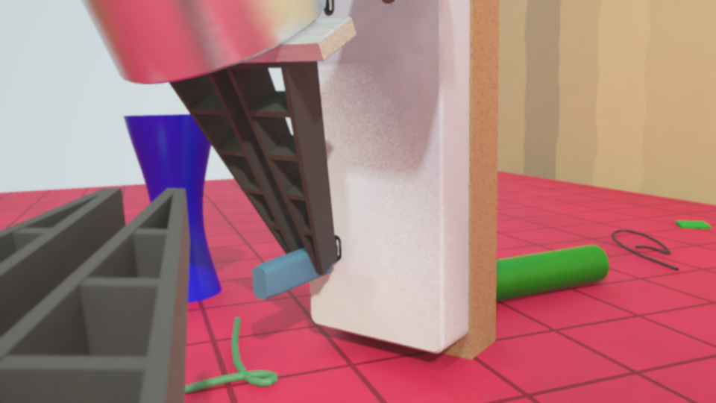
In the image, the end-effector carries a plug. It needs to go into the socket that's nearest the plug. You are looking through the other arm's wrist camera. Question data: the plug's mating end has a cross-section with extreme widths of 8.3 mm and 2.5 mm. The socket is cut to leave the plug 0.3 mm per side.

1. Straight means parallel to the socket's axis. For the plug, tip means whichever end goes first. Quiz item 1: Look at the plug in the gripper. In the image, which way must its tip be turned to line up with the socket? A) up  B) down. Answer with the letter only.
B

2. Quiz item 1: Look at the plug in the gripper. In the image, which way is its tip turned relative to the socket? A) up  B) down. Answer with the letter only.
A

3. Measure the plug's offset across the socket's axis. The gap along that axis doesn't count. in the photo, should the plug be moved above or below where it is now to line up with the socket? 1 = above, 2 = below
1

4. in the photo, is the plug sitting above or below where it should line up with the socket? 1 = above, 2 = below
2

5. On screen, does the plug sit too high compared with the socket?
No

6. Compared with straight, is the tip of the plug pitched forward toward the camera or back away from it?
The tip is pitched forward toward the camera.

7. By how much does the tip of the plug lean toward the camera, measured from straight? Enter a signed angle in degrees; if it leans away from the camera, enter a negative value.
2.5°
